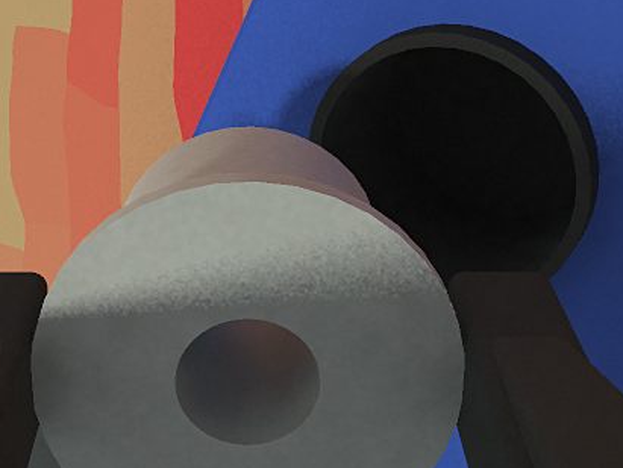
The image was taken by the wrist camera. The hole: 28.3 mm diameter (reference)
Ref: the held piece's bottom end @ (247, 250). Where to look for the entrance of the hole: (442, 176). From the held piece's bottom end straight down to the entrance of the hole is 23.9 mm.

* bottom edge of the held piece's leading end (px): (247, 364)
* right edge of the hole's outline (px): (575, 197)
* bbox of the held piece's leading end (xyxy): [117, 127, 378, 364]
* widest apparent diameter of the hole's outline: 266 px
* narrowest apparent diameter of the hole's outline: 240 px
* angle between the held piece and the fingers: 0.0°
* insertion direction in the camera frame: [0.43, -0.35, 0.83]
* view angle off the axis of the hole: 25.8°
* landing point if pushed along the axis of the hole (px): (339, 171)
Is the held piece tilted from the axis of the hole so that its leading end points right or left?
left
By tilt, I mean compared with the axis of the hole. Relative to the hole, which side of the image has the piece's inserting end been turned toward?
Left
